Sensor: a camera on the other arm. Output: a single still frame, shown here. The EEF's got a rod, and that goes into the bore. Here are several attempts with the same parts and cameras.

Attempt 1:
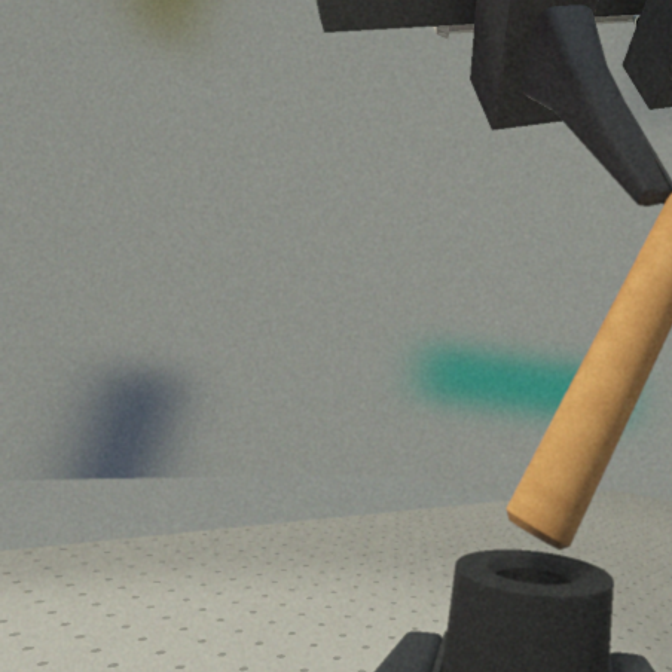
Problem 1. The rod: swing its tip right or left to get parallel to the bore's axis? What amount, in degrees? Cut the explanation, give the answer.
right, 23 deg

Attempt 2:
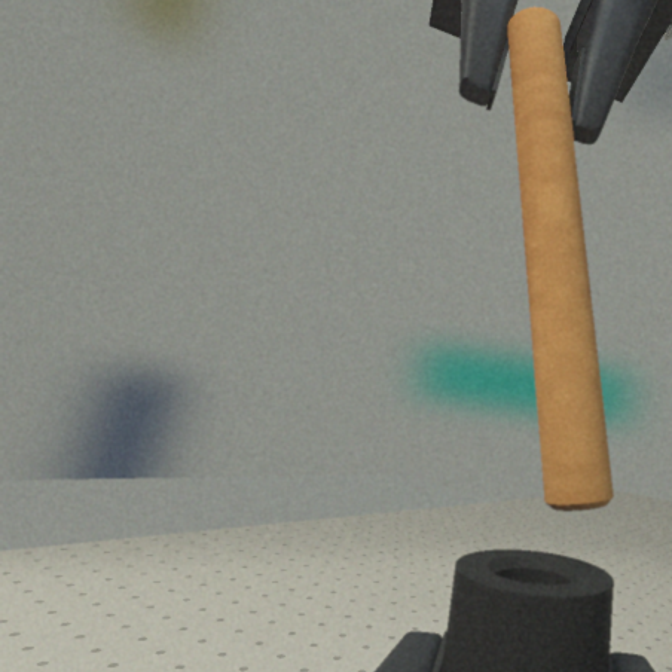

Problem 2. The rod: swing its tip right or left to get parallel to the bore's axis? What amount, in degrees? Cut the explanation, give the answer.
left, 10 deg

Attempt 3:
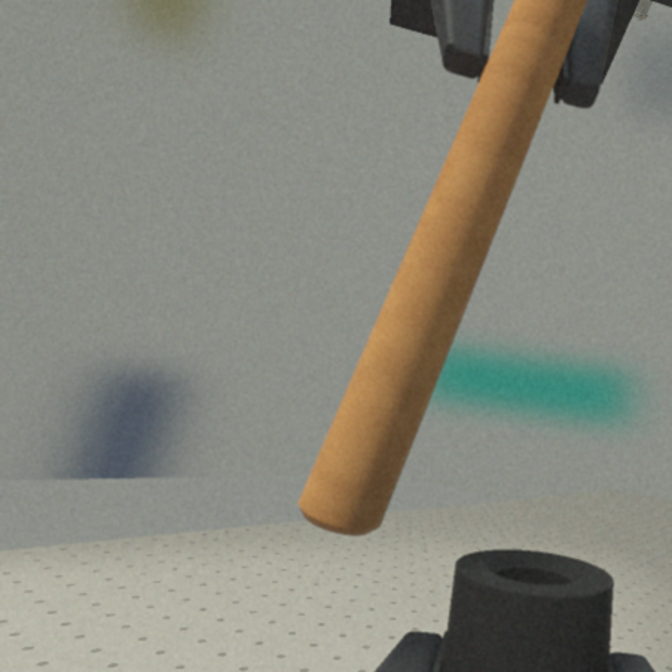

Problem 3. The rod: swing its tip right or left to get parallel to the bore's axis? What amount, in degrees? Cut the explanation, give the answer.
right, 13 deg

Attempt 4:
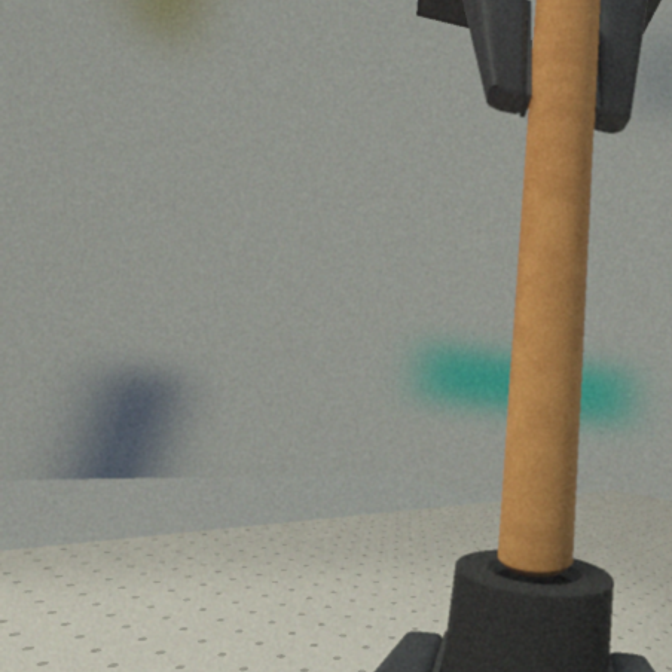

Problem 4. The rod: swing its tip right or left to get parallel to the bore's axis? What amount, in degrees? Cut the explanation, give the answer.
left, 2 deg

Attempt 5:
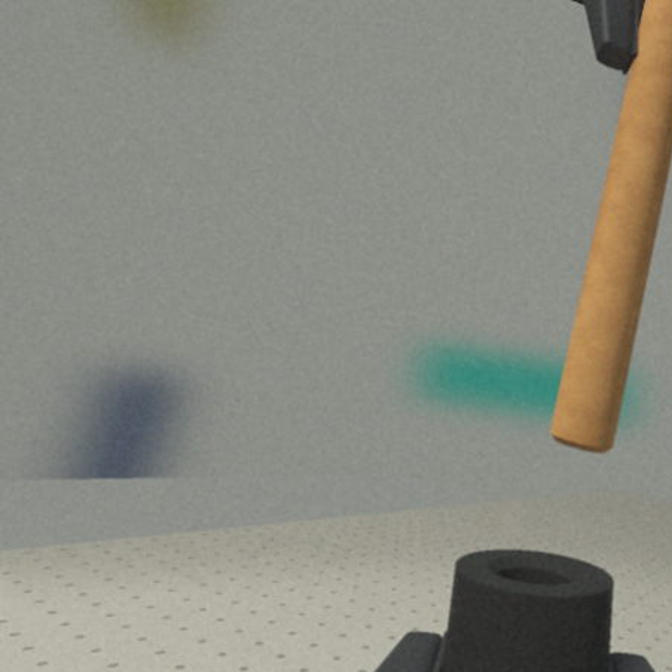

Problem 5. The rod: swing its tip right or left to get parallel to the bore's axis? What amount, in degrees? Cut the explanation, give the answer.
right, 8 deg

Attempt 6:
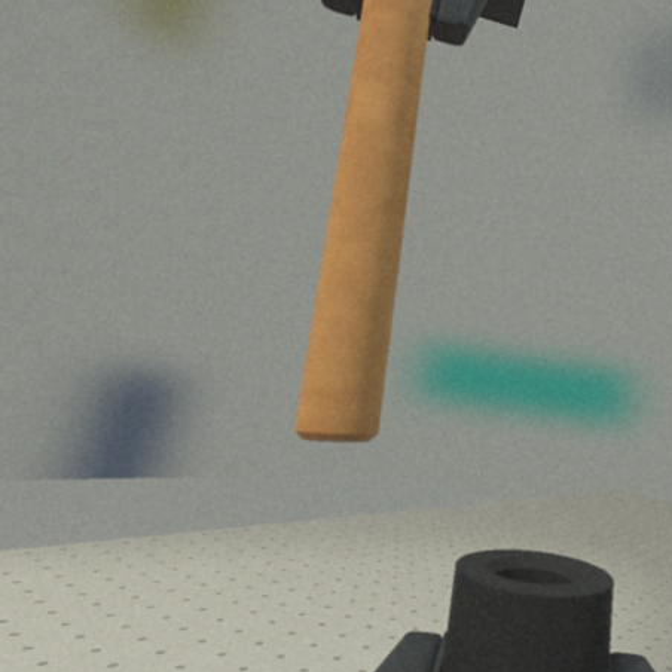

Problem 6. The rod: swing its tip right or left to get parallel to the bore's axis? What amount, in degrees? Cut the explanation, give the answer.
left, 3 deg

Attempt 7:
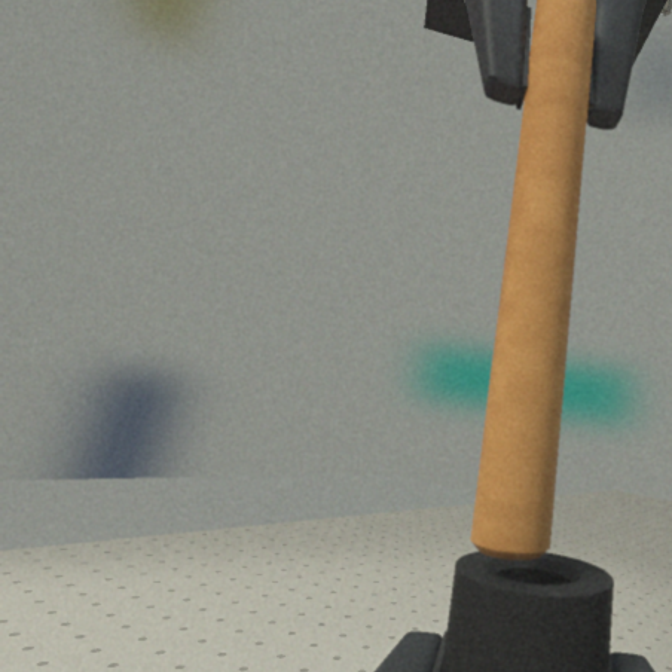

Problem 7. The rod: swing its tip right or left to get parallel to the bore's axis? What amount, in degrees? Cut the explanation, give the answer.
0 deg

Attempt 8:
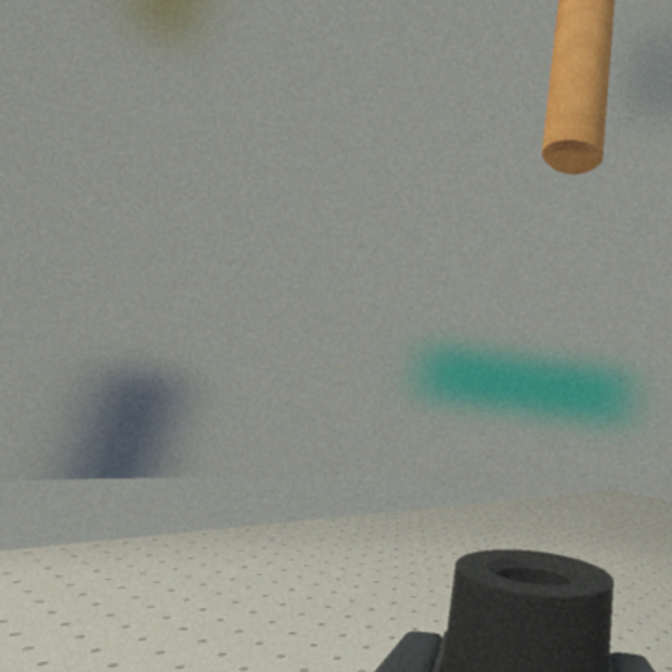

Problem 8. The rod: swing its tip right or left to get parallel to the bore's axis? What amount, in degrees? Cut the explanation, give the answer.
0 deg
